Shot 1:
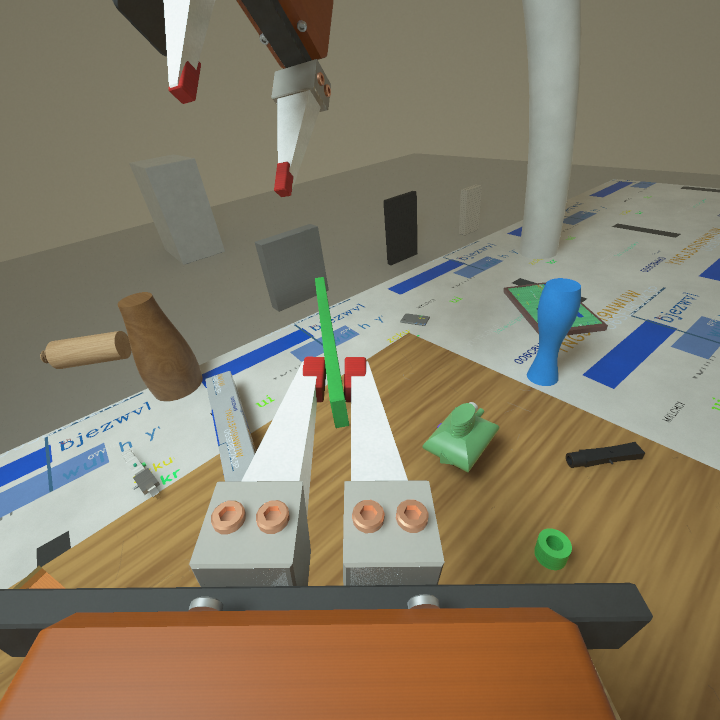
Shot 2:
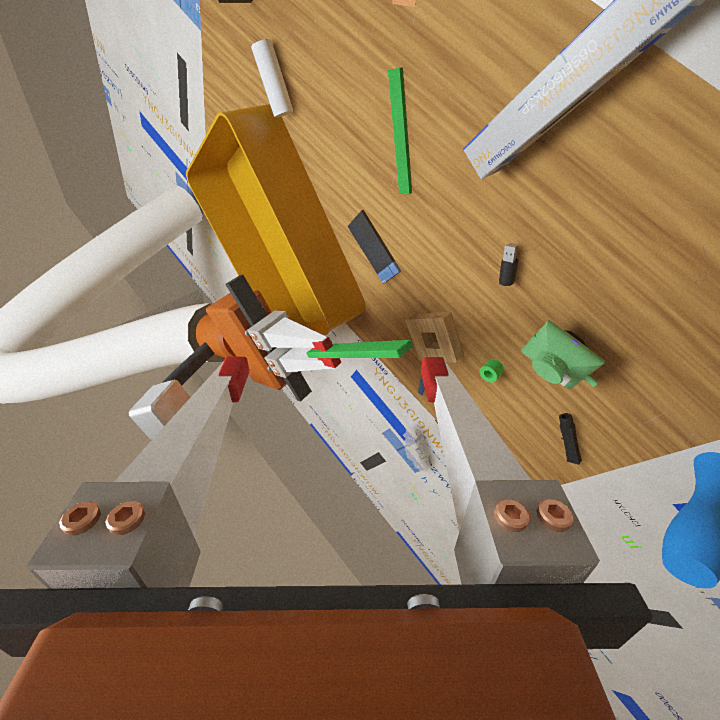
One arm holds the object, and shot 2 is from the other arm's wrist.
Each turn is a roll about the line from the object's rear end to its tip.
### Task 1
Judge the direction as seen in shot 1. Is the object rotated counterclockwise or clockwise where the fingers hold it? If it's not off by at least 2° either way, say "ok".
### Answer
Counterclockwise
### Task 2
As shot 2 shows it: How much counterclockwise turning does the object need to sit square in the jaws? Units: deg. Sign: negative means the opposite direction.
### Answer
7
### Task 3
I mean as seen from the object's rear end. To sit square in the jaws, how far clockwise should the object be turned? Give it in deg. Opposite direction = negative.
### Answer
7
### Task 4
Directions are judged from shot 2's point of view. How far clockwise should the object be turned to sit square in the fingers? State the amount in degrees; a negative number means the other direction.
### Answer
-7
